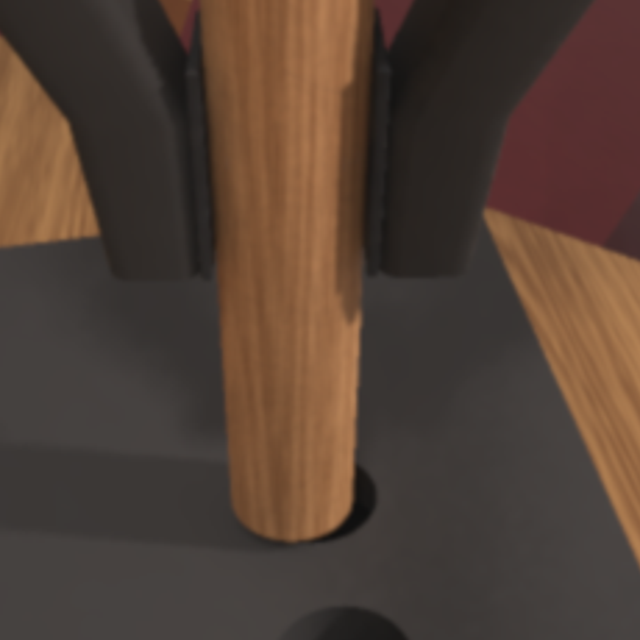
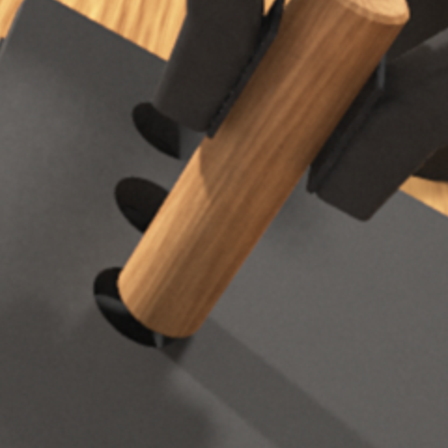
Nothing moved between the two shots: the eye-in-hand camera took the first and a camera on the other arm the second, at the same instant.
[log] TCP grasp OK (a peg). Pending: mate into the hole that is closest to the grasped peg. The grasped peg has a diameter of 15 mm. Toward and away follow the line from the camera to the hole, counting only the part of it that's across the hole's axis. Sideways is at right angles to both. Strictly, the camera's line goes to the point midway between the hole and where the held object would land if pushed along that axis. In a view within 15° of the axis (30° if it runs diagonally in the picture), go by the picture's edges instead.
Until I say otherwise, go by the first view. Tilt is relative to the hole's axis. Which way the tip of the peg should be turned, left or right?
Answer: It should be turned to the right.

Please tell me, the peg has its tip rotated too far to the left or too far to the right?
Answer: Too far to the left.

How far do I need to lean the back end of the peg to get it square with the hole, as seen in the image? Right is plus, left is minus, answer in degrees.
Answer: -4°

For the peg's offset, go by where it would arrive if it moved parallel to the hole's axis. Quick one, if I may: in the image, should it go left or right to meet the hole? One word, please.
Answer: right

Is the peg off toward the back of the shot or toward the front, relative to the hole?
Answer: Toward the front
